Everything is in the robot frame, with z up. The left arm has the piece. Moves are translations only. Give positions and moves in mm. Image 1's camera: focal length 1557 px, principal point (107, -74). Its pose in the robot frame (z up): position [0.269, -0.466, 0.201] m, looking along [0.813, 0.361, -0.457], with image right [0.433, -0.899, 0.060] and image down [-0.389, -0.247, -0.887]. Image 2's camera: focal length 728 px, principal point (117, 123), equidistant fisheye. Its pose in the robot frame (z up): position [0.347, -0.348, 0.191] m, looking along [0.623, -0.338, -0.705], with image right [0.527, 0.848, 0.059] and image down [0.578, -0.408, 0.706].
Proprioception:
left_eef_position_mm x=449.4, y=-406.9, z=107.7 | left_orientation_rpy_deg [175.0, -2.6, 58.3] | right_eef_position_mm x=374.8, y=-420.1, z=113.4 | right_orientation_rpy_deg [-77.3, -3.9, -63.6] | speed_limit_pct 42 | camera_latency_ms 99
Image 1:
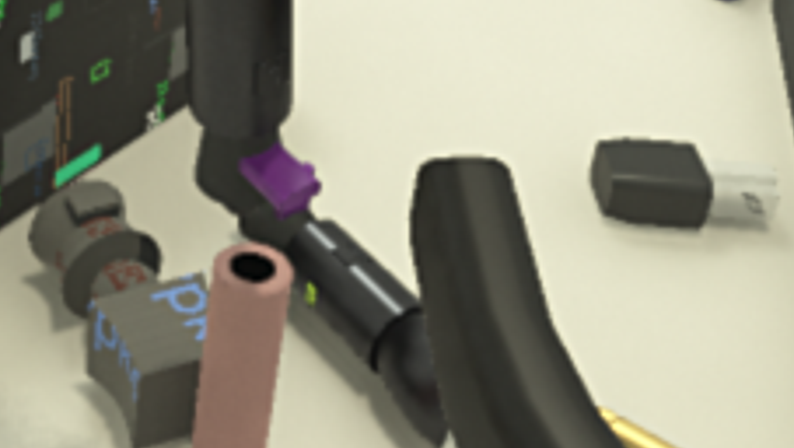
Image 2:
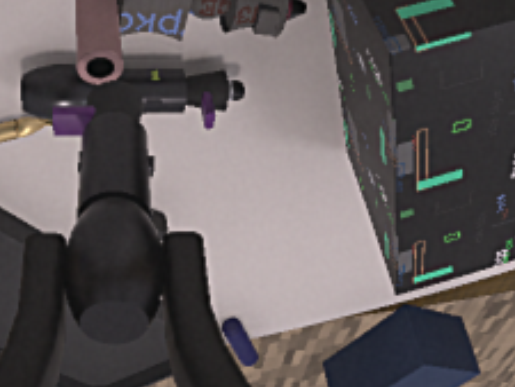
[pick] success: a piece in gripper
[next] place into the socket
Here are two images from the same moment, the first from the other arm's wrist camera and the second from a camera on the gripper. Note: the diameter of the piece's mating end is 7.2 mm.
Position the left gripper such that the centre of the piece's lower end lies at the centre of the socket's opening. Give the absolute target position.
x=448.5, y=-410.2, z=97.3
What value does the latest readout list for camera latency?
99 ms
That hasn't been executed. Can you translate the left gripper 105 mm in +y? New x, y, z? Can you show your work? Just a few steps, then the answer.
Now at x=449.4, y=-406.9, z=107.7
Move by x=0.0, y=105.0, z=0.0
x: 449.4 + 0.0 = 449.4
y: -406.9 + 105.0 = -301.9
z: 107.7 + 0.0 = 107.7
Final answer: x=449.4, y=-301.9, z=107.7
